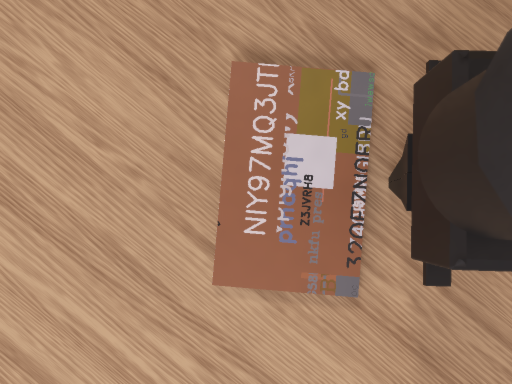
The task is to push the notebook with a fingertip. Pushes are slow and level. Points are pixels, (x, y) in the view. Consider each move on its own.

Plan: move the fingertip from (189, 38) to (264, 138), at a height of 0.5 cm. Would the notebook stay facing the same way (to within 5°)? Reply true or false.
false

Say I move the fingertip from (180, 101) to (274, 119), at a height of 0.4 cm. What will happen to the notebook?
It slides, and turns clockwise by about 15° (seen from above).
